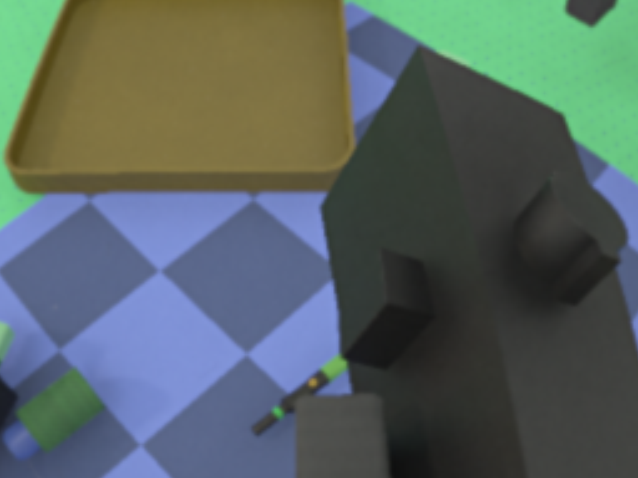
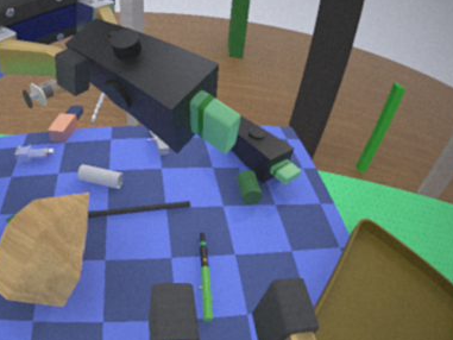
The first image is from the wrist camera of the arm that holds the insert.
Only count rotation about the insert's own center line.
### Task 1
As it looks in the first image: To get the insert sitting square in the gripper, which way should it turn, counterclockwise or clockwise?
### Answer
Counterclockwise
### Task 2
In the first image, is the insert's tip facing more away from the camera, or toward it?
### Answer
Away
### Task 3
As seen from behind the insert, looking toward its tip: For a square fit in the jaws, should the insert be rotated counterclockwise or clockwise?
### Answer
Counterclockwise
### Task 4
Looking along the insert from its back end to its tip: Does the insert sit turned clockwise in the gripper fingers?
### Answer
Yes
